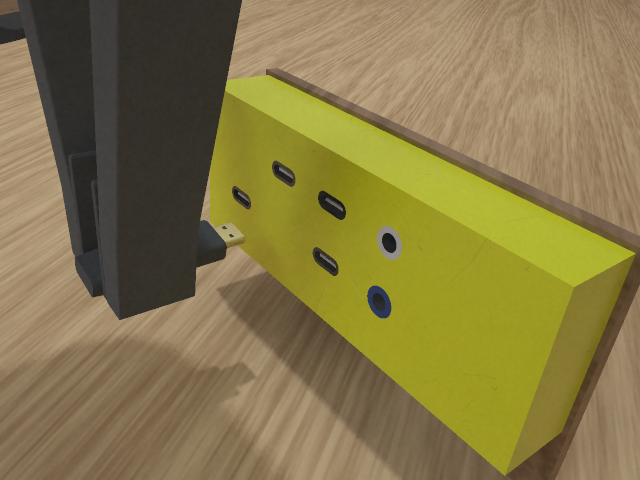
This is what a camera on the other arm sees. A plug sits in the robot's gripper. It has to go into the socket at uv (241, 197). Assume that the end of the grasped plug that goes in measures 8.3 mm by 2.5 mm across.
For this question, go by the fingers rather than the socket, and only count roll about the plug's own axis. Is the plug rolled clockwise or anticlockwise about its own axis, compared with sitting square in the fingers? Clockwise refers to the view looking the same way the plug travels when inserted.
Clockwise

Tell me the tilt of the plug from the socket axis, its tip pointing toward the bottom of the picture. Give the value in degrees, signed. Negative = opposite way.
0

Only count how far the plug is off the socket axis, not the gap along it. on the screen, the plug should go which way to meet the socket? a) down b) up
b

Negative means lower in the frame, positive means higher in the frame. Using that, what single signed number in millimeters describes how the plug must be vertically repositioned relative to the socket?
+9.3 mm

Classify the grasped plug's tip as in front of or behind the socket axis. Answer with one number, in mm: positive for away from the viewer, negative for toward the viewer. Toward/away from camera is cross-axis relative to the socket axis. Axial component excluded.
-12.3

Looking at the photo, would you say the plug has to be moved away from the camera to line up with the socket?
Yes

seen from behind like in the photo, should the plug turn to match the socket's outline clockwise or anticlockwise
anticlockwise
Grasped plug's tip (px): [238, 232]
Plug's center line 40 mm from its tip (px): [91, 274]
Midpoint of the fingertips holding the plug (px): [131, 273]
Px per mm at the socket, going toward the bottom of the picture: 3.4
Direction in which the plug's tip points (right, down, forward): [0.78, -0.26, 0.56]
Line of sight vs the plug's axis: 63 deg
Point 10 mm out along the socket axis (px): [211, 205]
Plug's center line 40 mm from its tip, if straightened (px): [91, 274]
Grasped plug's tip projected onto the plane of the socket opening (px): [270, 223]
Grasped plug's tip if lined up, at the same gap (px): [209, 205]
